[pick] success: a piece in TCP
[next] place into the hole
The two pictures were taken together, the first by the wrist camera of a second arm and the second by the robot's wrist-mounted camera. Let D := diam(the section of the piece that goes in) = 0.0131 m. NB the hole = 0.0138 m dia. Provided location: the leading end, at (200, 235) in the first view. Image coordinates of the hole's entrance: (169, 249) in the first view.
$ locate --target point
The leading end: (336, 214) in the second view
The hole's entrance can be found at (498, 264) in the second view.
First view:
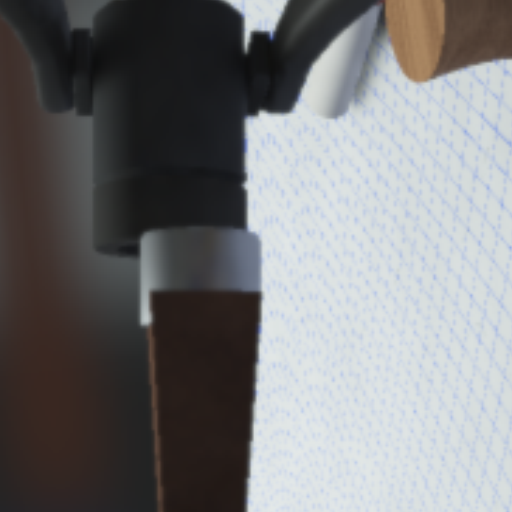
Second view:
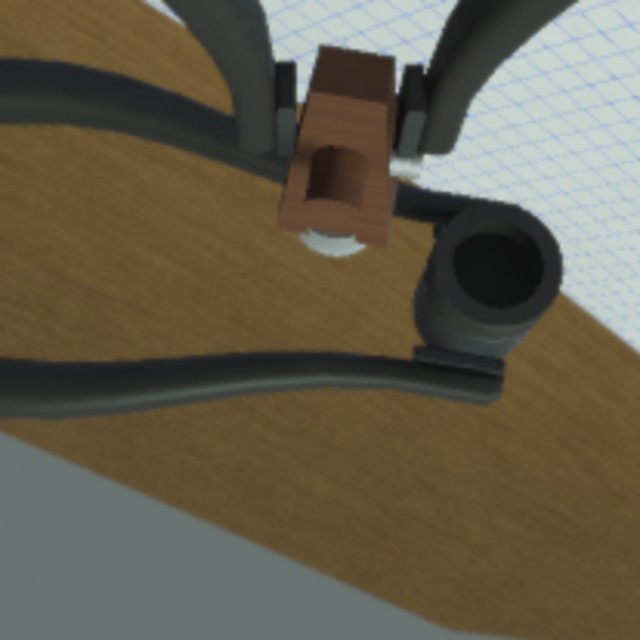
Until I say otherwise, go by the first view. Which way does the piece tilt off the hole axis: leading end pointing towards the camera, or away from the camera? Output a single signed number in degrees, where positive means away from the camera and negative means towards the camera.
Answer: 0
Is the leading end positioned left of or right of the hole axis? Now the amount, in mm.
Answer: 3.6 mm right
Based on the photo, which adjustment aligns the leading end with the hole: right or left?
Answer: left
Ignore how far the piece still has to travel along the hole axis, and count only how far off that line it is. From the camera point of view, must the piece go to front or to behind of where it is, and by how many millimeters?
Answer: To behind, 24.8 mm
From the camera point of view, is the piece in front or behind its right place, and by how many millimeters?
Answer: In front, 24.8 mm
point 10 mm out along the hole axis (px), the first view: (170, 326)
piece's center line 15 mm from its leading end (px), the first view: (201, 374)
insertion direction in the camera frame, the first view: [0.00, -1.00, -0.09]
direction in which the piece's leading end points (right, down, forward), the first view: [0.00, -1.00, -0.09]
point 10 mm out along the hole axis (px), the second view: (509, 245)
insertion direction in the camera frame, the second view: [0.03, -0.01, 1.00]
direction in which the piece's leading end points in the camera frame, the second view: [0.03, -0.01, 1.00]
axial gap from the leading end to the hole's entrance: 1.9 mm
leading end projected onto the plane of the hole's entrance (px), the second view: (335, 218)
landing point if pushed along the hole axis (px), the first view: (200, 218)
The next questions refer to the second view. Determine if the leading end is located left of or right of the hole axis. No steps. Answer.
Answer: left
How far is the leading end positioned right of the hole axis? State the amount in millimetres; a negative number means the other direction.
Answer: -25.0
